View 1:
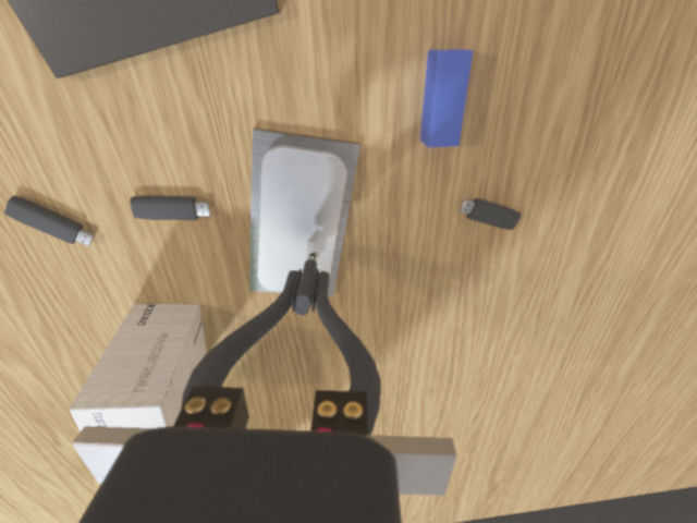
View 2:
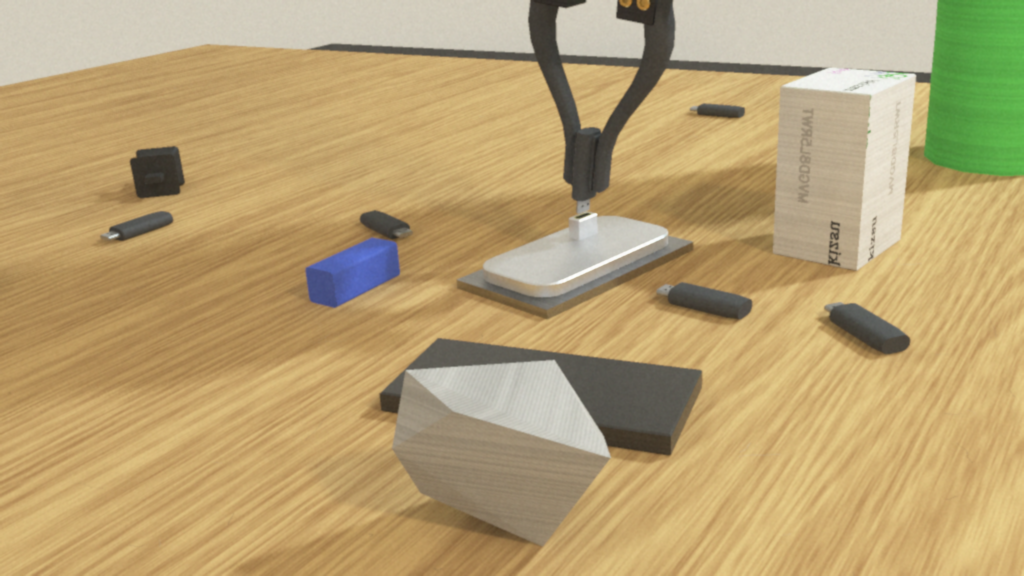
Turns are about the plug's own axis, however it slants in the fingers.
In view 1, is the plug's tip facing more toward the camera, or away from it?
away
